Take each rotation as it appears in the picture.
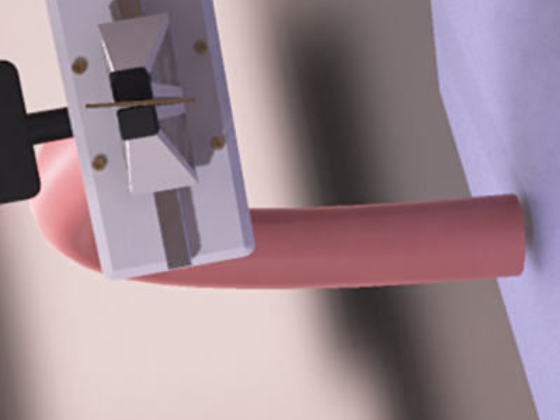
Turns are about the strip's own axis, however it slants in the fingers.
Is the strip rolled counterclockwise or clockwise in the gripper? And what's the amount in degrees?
Clockwise, 6°
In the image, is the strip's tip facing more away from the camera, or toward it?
Toward
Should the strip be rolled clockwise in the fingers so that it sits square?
No
